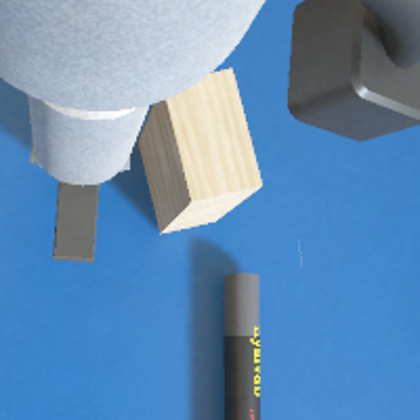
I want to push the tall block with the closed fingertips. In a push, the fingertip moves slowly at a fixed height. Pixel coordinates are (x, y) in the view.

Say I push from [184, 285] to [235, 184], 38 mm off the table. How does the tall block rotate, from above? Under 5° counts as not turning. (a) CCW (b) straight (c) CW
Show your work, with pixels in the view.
In the view, it goes mostly up.
The center of mass is at [192, 161]. Projected to the push's height, it's at [195, 156].
The push's line passes right of the center of mass.
Pushing up, right of the center of mass, turns it counterclockwise.
Answer: a
